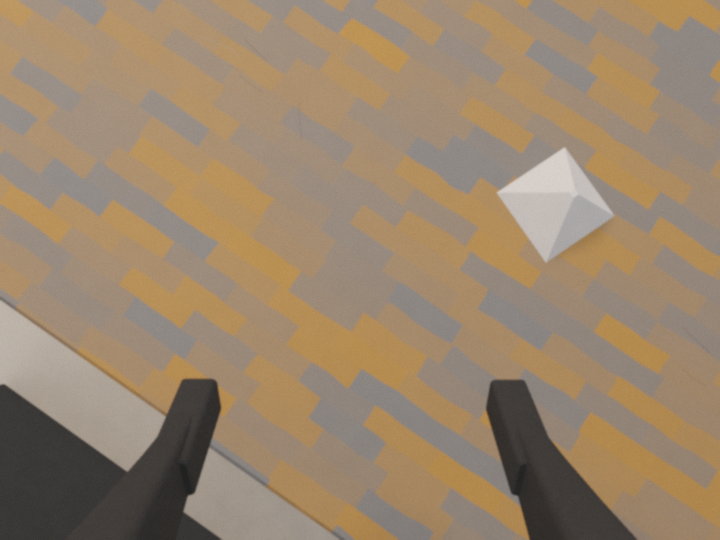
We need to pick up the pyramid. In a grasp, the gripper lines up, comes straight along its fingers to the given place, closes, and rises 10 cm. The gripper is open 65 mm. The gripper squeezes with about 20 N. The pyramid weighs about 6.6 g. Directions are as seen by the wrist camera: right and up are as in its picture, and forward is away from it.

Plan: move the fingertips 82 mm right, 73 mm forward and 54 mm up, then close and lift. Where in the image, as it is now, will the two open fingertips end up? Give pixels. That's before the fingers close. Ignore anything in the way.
(484, 206) and (653, 207)

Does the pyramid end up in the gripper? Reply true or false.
false

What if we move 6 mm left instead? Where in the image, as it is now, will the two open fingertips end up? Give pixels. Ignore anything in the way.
(196, 394) and (464, 394)

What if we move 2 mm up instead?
(219, 384) and (487, 385)
